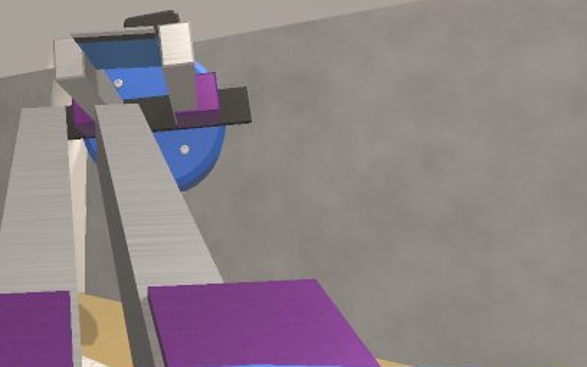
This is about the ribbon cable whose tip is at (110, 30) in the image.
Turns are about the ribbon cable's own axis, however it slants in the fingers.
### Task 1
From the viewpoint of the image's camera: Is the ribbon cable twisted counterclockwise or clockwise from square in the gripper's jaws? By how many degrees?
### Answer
clockwise, 5°
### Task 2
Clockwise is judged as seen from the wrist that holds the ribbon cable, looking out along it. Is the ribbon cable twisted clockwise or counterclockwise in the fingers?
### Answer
counterclockwise
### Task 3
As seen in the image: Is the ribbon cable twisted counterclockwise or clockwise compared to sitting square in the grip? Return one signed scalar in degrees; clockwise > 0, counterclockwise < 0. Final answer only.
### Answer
+5
